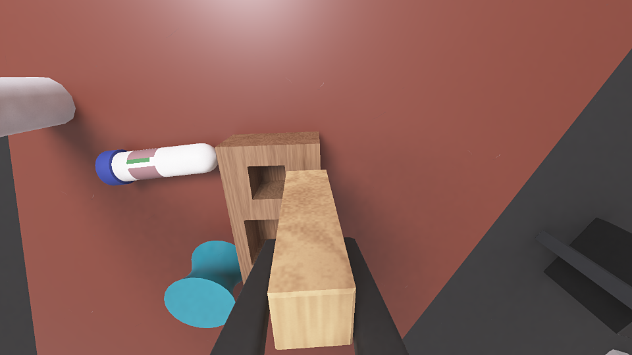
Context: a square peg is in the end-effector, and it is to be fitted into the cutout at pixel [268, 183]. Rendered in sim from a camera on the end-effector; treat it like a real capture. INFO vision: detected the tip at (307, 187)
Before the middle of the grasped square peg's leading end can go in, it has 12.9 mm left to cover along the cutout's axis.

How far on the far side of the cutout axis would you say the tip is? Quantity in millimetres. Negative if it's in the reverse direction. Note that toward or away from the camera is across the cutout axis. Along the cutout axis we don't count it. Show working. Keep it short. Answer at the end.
Tip at (307, 187), cutout at (268, 183)
Gap along the axis ≈ 12.9 mm
Pushed straight in, it lands at (307, 181)
Its miss has a component of 11.7 px towards the camera
Scale that way ≈ 1.05 px/mm
Offset = 11.7 / 1.05 = 11.1 mm
Answer: -11.1
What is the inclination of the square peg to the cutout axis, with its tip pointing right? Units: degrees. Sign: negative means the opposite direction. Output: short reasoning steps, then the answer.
Tip at (307, 187)
50 mm back along its center line: (308, 222)
If it were straight, that would be at (304, 221)
The difference has a component of 4.2 px right
At about 1.6 px/mm, that's 4.2 / 1.6 = 2.6 mm
Its tail end leans asin(2.6 / 50) = 3° that way, so its tip points left
Answer: -3
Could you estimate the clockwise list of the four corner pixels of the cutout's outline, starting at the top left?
(247, 166), (284, 165), (287, 198), (252, 199)
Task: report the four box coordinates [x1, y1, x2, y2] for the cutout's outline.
[247, 165, 287, 199]
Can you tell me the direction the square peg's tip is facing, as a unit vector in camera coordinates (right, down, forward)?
[-0.05, -0.40, 0.91]
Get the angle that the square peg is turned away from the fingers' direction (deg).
15
